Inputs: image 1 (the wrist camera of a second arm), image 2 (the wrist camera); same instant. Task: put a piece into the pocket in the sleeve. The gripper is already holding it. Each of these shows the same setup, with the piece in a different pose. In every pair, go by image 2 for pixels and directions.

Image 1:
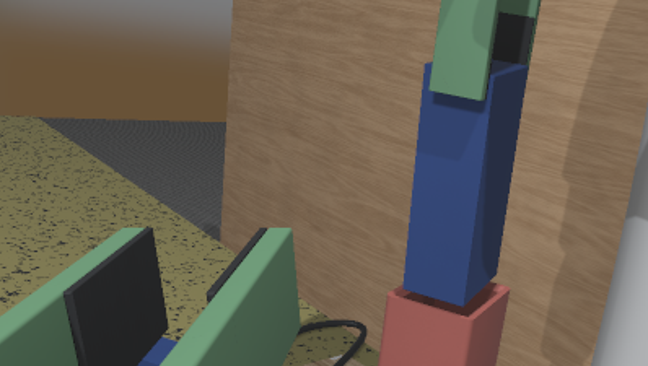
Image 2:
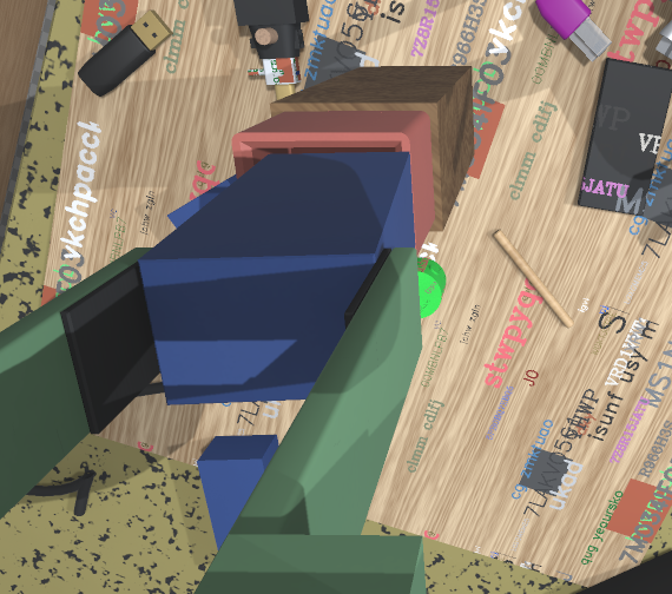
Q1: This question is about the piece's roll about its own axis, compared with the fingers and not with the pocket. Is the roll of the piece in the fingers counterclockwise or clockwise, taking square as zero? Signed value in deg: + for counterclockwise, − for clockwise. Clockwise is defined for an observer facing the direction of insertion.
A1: 0
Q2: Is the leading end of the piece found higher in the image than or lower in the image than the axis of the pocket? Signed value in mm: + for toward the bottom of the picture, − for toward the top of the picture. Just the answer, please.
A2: -1.6
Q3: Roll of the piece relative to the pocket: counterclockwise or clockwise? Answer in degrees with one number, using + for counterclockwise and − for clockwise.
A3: 0

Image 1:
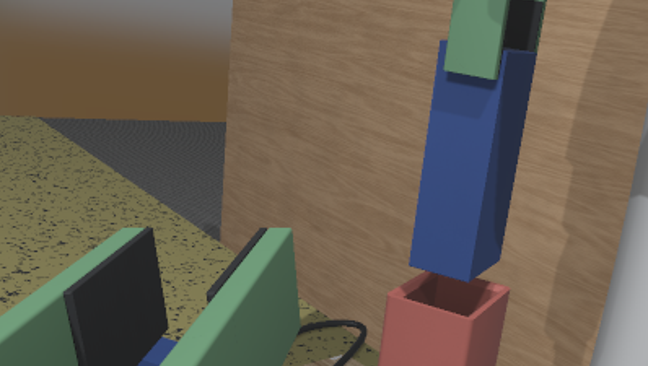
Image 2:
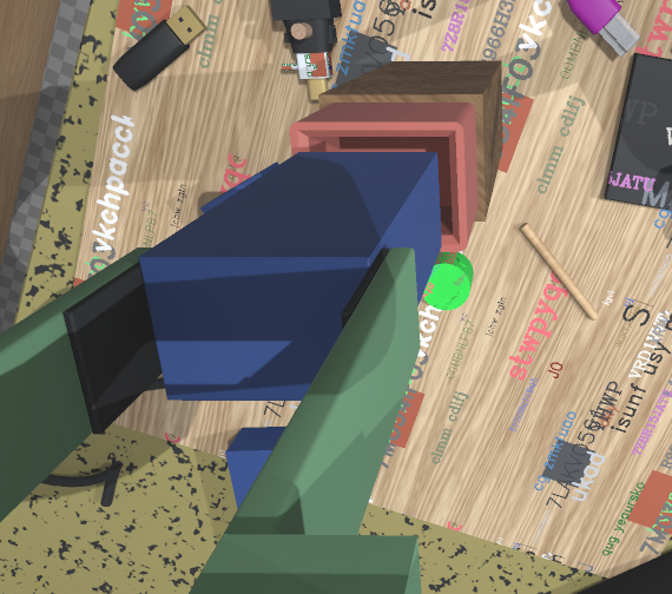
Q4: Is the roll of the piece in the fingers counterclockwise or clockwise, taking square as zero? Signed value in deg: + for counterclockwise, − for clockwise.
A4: 0
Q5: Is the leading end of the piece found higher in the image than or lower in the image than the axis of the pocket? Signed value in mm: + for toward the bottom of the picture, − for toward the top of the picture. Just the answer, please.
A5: 0.0
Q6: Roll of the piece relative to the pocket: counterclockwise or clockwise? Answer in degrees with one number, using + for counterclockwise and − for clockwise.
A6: 0

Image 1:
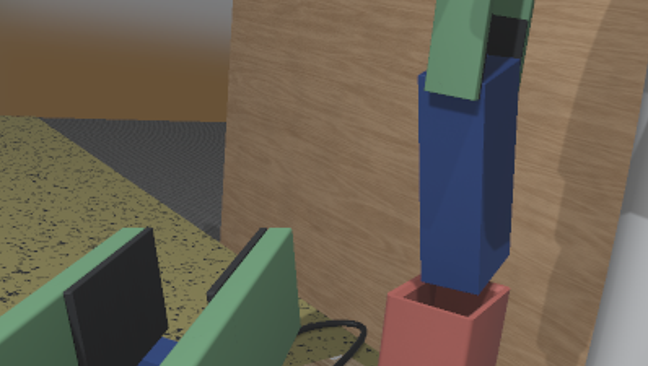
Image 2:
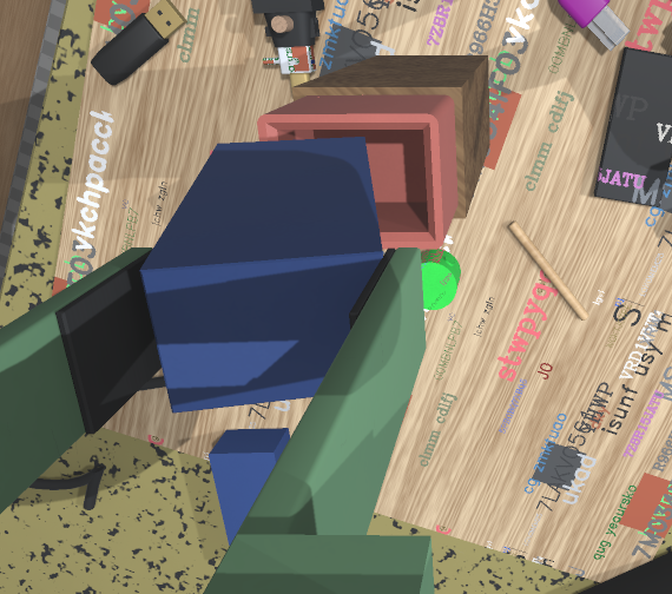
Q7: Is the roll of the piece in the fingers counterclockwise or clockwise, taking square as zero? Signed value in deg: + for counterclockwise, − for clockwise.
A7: 0
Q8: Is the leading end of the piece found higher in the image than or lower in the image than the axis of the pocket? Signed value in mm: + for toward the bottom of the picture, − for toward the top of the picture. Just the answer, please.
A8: -0.4
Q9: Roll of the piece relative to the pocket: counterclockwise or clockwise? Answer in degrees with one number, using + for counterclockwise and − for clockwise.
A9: 0

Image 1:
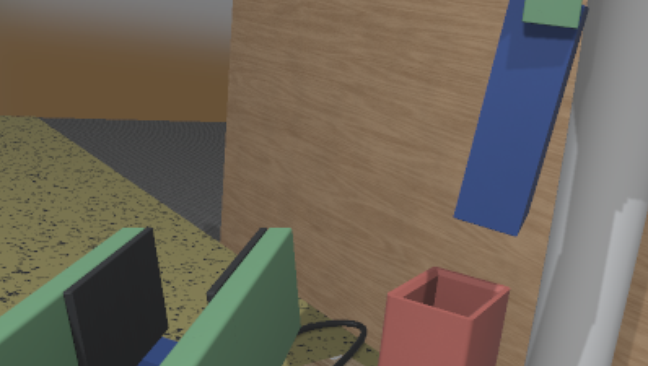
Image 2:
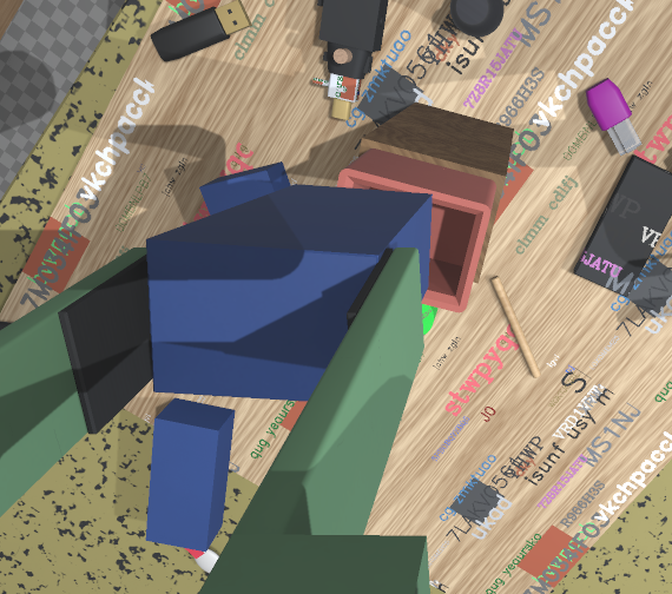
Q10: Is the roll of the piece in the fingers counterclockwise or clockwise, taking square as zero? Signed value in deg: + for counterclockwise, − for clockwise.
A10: -4
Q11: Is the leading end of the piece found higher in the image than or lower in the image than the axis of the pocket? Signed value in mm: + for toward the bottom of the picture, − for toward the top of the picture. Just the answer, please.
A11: -10.5
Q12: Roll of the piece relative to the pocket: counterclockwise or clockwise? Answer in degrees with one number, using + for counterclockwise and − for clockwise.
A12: 11
